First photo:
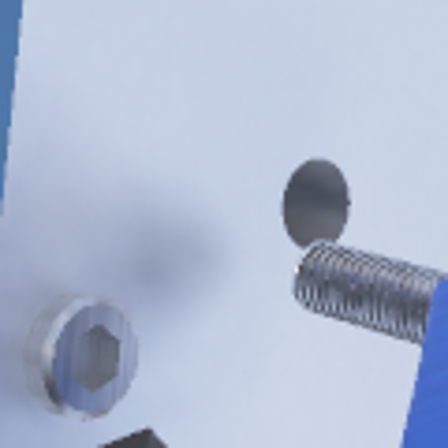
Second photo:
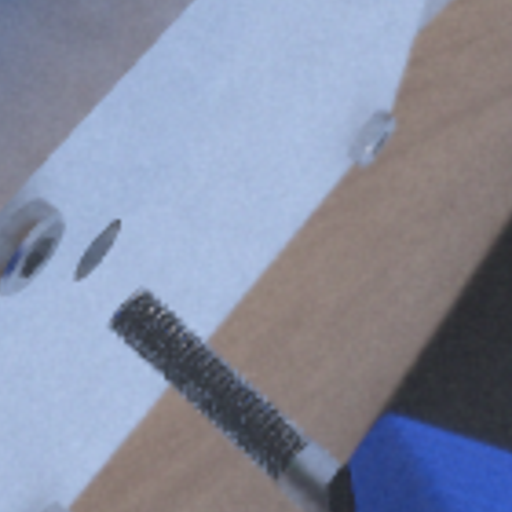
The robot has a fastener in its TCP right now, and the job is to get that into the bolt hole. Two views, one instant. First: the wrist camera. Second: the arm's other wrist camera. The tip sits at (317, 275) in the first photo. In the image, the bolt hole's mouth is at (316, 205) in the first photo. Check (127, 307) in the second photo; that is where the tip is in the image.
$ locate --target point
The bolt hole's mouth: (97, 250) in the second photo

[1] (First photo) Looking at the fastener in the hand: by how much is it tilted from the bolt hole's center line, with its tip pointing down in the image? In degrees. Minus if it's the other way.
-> -6

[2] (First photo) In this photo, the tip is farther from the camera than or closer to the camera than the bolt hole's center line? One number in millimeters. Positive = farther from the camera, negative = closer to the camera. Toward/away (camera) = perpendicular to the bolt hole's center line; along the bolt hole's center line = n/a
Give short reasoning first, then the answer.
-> The first photo: tip at (317, 275), bolt hole at (316, 205)
The second photo: tip at (127, 307), bolt hole at (97, 250)
Let g be the gap along the axis, d the offset away from the first photo's camera, and s the offset downward in the first photo
s ≈ 3.8 mm
In the first photo it looks 0.4 mm out along the axis: 0.69 g + 0.73 d - 0.01 s = 0.4
In the second photo it looks 3.8 mm out along the axis: 0.97 g + 0.23 d - 0.09 s = 3.8
Solving: g = 5.3 mm, d = -4.4 mm
Final answer: -4.4
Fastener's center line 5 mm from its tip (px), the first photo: (382, 294)
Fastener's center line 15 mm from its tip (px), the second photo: (293, 460)
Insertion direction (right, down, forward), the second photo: [-0.78, -0.55, 0.29]
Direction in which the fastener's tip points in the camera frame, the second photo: [-0.71, -0.63, 0.32]
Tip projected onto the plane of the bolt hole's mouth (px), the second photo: (65, 260)
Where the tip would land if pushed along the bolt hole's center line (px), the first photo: (250, 266)

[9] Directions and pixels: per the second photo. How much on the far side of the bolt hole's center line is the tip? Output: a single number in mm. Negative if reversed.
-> -5.6

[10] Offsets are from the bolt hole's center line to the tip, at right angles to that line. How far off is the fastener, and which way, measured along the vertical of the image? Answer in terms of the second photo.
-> 1.9 mm toward the bottom

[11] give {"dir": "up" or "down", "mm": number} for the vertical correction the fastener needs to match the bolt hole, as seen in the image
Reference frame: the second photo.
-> {"dir": "up", "mm": 1.9}
